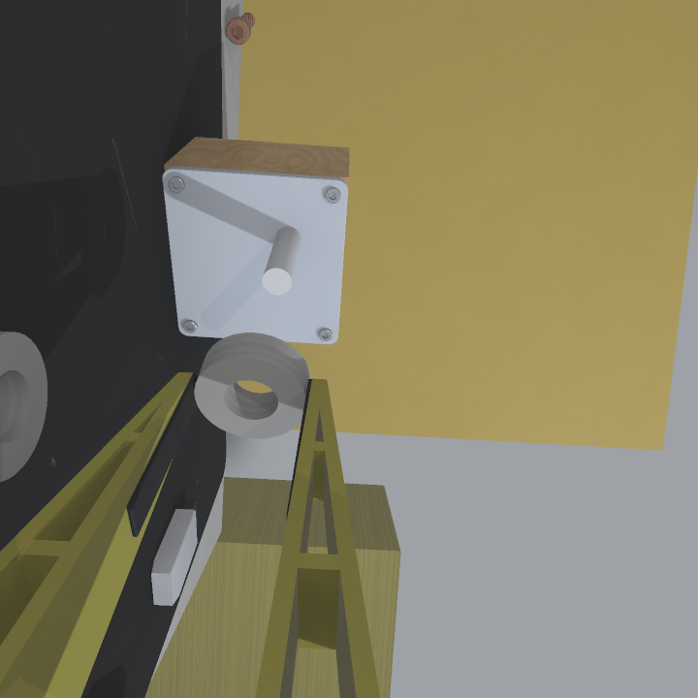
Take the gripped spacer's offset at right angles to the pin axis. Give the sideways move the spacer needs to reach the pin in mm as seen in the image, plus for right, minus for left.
-1 mm
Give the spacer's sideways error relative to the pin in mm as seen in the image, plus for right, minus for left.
+1 mm
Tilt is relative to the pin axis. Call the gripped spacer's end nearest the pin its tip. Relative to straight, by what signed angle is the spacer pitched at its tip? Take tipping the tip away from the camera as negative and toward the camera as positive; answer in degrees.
+7°
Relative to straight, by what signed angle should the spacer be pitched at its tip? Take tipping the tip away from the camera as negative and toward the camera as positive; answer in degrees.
-7°
